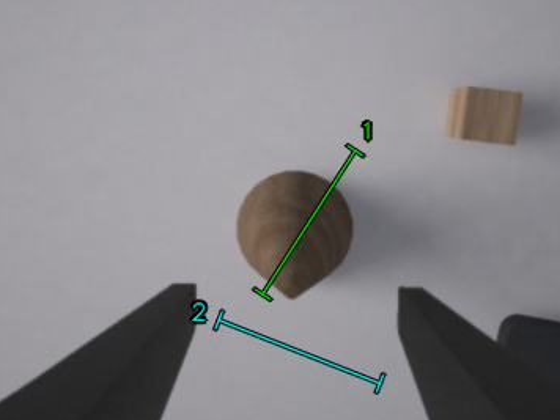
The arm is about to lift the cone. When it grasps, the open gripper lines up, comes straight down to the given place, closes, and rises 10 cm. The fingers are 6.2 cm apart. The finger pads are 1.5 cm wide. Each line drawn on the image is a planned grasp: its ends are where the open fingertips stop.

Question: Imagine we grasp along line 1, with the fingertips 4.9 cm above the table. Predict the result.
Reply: It's held firmly, and lifts cleanly.
